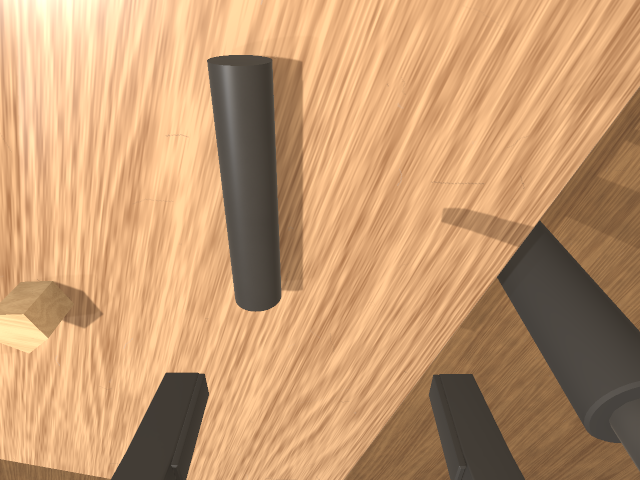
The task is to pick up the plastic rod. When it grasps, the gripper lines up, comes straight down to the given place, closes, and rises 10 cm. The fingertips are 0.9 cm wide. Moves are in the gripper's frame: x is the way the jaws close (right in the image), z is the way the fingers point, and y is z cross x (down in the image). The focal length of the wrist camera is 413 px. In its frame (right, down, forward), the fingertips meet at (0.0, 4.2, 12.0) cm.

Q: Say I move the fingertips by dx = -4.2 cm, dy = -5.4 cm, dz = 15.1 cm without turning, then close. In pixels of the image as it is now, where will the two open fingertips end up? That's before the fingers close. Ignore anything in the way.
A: (178, 78) and (301, 79)

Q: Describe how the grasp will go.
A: It's held firmly, and lifts cleanly.

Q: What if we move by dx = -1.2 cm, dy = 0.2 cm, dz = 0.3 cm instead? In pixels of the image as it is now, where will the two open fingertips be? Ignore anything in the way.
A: (170, 379) and (387, 380)

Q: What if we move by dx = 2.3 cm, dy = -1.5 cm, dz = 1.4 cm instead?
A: (288, 313) and (504, 314)

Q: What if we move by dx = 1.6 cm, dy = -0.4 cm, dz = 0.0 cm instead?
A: (261, 373) and (488, 374)

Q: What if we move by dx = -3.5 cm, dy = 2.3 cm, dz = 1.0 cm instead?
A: (122, 403) and (312, 404)

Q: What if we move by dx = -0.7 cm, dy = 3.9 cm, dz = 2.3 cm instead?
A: (217, 399) and (384, 400)

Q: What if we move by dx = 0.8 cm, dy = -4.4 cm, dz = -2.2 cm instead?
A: (188, 329) and (531, 330)
